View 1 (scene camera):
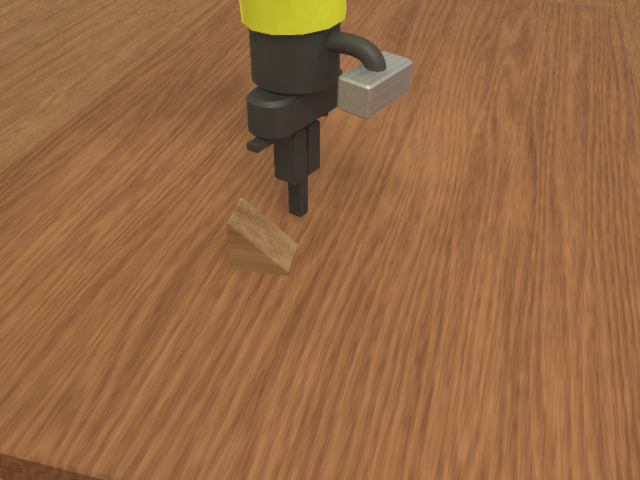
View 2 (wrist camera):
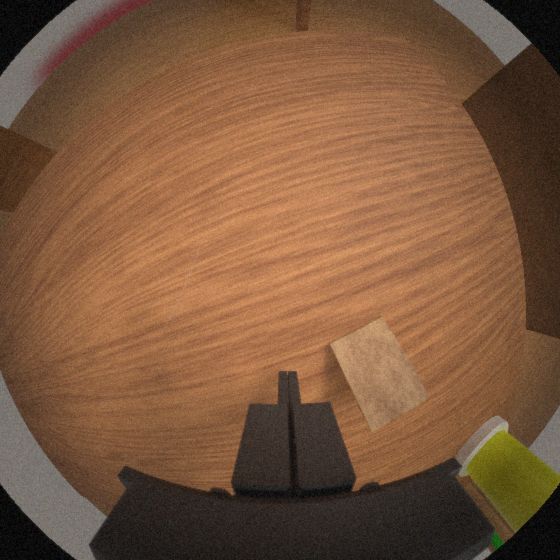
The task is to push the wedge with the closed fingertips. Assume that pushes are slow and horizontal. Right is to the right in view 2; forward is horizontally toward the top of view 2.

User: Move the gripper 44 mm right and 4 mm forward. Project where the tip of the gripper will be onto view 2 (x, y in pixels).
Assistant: (362, 368)

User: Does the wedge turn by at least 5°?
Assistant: Yes.
